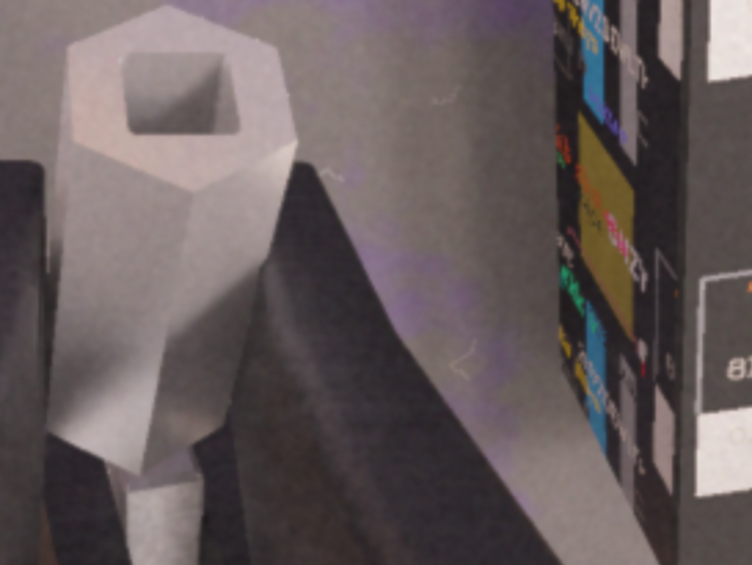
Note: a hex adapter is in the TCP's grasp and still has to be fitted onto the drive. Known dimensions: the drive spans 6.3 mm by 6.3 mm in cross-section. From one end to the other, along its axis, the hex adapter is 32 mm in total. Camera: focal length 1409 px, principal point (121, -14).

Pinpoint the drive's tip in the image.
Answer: (154, 451)

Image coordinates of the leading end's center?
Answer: (130, 383)

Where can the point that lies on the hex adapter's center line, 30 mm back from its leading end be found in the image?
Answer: (174, 119)

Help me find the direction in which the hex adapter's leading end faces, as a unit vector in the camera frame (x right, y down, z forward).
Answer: [-0.09, 0.73, 0.68]

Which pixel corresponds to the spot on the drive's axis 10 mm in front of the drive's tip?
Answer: (154, 351)

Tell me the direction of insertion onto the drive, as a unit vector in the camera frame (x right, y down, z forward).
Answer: [0.01, 0.90, 0.44]

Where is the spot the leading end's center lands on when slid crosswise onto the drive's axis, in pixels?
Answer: (154, 379)

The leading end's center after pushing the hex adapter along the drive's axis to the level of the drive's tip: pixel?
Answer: (130, 455)

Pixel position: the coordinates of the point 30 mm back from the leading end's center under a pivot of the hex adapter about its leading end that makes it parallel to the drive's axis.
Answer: (128, 34)

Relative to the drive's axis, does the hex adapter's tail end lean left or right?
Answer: Right

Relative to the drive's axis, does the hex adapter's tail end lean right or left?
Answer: Right

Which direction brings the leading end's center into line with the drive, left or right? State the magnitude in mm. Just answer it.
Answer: Right, 1.8 mm

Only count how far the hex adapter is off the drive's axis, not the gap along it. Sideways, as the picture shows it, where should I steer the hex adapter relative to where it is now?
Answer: Further right

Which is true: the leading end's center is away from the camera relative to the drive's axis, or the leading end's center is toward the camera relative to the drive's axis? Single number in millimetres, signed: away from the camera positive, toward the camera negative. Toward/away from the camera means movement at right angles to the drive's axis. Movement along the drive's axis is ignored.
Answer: -0.4

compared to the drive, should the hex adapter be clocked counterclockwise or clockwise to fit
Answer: counterclockwise

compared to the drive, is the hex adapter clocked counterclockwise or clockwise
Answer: clockwise

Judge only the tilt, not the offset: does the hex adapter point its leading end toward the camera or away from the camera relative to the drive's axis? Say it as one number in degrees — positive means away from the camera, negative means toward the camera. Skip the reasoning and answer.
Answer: 16

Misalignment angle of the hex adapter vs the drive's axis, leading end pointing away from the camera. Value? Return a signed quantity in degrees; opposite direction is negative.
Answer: 16

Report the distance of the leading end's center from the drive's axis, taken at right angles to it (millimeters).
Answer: 1.9 mm
